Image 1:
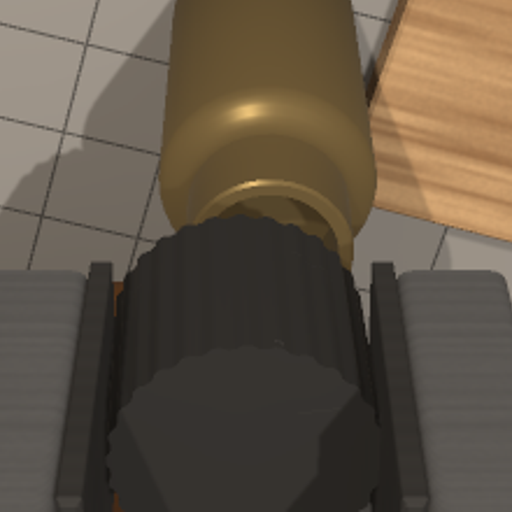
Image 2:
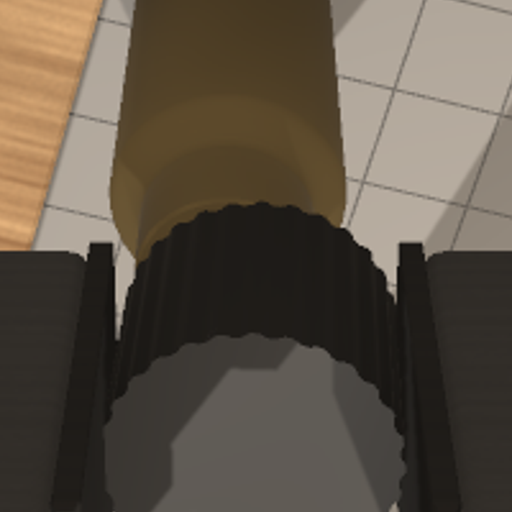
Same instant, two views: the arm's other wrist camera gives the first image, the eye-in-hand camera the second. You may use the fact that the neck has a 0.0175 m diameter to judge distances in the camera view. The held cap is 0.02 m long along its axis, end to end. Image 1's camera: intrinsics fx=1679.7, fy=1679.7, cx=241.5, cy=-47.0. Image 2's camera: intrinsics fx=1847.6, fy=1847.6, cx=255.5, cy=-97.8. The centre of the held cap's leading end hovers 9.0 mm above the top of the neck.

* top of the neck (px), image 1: (269, 254)
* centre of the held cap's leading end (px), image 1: (238, 319)
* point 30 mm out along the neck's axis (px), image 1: (275, 445)
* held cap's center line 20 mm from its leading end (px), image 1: (245, 458)
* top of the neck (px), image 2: (225, 278)
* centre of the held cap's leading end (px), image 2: (260, 320)
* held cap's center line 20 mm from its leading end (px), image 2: (252, 463)
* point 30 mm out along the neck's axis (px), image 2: (220, 493)
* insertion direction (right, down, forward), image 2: [0.00, -0.39, 0.92]
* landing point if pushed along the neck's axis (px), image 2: (259, 263)
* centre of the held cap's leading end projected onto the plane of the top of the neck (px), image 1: (238, 268)

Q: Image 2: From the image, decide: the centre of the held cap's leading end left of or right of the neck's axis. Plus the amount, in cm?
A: right, 0.32 cm

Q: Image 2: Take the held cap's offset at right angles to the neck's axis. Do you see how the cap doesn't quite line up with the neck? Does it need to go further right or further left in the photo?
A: It needs to go further left.

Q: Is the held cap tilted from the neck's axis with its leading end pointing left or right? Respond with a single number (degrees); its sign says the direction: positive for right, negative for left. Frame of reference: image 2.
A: 2

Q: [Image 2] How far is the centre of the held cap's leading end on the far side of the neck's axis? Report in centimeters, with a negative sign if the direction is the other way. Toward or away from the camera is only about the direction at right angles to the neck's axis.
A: -0.17

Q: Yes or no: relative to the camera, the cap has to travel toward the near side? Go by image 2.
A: No
